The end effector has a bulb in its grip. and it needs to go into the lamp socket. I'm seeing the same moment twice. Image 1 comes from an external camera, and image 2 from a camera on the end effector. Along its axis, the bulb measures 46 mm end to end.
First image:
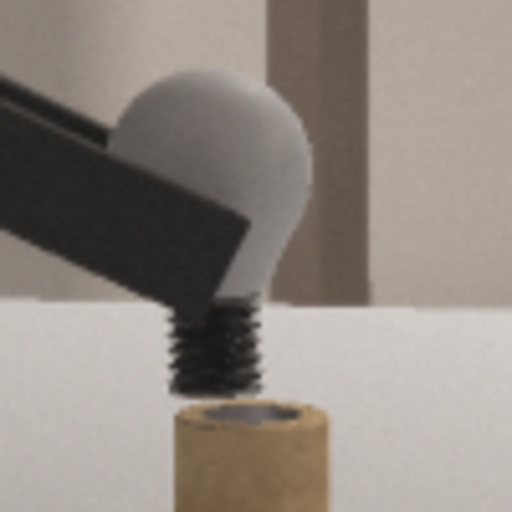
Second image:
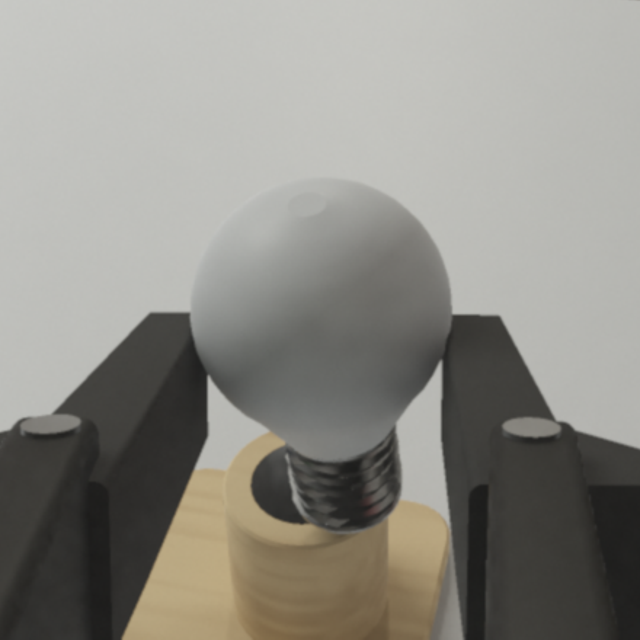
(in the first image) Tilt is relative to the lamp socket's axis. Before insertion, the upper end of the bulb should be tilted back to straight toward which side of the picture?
Right

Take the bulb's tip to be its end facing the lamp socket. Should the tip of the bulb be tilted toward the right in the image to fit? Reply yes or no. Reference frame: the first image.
no

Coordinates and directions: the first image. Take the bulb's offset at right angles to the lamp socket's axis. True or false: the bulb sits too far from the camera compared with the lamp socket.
False

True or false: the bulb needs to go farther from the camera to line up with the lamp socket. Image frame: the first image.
True

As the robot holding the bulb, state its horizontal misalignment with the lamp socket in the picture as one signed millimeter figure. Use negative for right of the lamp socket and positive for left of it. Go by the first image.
+5 mm

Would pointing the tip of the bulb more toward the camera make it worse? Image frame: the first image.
Yes

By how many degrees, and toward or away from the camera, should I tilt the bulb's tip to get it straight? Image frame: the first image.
5 degrees, away from the camera.

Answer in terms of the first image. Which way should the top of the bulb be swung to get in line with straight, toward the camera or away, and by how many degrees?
Toward the camera, 5°
